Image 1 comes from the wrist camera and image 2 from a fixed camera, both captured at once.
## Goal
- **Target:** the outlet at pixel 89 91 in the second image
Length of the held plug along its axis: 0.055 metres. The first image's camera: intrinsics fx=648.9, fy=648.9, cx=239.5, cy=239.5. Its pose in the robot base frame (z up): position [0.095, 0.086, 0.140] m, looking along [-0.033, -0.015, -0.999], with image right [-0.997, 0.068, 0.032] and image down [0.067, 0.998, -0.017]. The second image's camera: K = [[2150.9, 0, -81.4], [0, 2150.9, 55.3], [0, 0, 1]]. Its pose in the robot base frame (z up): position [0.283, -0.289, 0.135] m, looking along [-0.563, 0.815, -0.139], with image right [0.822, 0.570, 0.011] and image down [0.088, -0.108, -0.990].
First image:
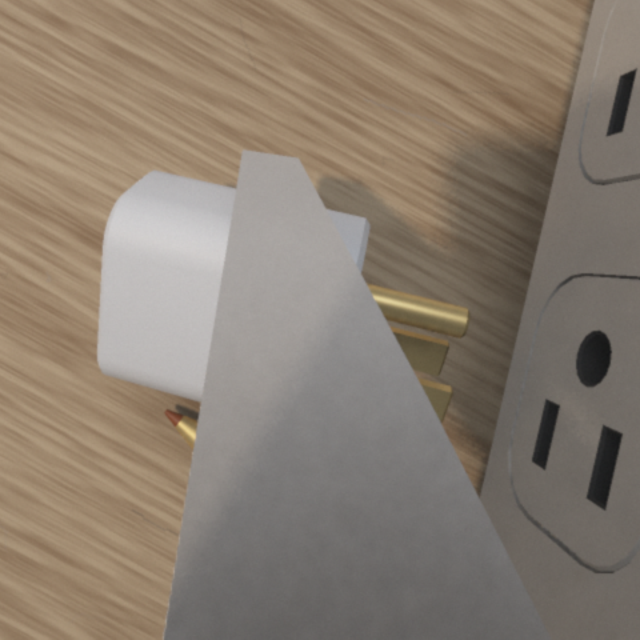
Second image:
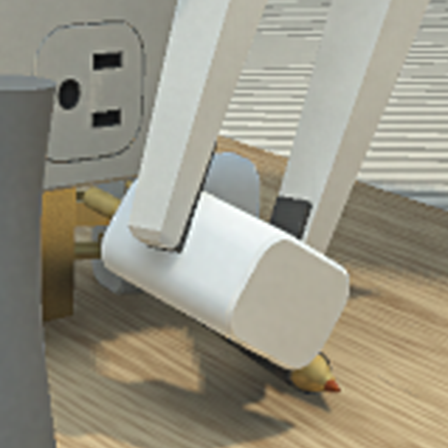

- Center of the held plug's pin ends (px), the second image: [106, 205]
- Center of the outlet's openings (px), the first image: [582, 406]

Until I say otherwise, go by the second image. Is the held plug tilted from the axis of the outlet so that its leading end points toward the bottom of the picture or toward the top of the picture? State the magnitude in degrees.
11° up

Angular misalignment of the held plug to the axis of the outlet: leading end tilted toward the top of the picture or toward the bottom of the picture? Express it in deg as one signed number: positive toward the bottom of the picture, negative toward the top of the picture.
-11
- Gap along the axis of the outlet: 6.9 mm

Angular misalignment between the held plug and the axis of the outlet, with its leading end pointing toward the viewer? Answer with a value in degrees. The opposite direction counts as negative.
3

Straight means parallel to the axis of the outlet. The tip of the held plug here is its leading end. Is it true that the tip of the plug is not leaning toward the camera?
No
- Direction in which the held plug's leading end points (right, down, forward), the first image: [0.96, 0.23, -0.16]
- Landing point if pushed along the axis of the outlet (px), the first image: [498, 365]
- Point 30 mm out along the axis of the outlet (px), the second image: [188, 111]
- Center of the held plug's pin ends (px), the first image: [455, 355]

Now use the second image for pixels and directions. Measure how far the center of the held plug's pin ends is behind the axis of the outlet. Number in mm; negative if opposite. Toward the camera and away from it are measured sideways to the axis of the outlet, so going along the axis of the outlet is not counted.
5.4
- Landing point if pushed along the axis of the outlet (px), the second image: [84, 199]
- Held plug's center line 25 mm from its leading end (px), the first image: [298, 315]
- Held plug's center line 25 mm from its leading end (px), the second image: [187, 248]
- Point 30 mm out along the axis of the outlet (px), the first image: [338, 348]

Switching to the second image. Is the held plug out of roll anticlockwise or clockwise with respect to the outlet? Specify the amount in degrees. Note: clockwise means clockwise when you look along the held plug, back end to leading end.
28° clockwise

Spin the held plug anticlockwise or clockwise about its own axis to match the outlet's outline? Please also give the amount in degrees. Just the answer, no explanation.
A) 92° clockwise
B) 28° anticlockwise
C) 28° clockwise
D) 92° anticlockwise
B

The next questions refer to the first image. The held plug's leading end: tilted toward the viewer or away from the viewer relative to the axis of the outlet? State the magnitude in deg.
11° toward

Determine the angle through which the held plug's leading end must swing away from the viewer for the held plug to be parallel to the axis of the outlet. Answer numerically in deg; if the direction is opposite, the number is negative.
11
